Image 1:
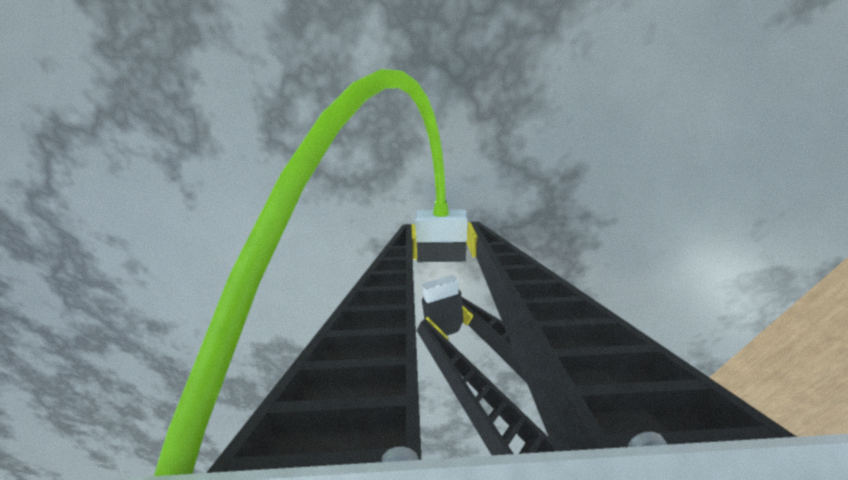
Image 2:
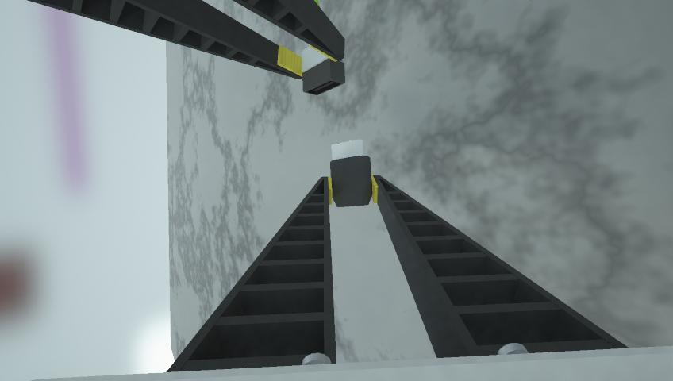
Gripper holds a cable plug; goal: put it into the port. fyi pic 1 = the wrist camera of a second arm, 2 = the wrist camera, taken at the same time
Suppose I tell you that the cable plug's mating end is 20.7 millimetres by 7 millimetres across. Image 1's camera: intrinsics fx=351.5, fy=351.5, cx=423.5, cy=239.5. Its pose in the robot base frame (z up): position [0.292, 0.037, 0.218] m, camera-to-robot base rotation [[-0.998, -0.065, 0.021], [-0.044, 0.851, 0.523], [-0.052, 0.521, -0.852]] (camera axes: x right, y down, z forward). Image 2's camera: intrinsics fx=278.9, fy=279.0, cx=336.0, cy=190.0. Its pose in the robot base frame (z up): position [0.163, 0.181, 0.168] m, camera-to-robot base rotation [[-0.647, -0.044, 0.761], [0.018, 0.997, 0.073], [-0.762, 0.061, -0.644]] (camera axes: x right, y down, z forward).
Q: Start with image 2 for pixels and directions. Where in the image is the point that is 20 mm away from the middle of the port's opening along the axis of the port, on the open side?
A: [324, 124]
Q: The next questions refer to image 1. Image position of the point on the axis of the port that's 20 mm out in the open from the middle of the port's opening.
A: [440, 288]
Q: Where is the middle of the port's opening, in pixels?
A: [440, 256]
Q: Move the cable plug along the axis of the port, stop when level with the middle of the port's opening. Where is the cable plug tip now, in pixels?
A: [439, 239]
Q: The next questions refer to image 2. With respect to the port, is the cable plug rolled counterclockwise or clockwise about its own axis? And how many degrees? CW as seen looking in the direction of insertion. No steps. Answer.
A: Clockwise, 20°
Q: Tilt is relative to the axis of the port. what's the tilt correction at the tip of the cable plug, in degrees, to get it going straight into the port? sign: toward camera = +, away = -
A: +6°
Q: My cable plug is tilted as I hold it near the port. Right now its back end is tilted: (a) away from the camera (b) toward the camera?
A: b
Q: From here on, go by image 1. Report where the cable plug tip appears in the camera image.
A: [439, 281]
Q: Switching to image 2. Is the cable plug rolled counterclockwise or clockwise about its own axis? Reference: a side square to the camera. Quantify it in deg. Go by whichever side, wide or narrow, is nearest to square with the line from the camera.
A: Counterclockwise, 24°
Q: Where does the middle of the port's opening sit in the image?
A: [323, 88]
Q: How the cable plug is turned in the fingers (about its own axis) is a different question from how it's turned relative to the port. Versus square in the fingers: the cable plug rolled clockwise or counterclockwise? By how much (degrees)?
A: Counterclockwise, 29°
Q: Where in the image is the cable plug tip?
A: [348, 143]
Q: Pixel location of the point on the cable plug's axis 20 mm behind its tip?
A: [350, 176]
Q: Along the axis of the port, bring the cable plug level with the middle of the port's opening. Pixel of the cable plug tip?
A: [346, 94]
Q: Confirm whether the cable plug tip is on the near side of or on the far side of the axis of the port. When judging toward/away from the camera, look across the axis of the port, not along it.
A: Far side
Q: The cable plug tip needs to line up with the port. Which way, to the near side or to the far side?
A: Near side
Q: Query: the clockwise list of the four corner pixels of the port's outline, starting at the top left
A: [306, 92], [331, 80], [341, 83], [316, 94]
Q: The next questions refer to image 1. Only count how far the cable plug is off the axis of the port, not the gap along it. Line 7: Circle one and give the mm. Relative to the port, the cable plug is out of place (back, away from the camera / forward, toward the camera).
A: Back, away from the camera, 18 mm
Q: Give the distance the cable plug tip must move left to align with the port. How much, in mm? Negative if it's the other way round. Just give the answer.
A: -1
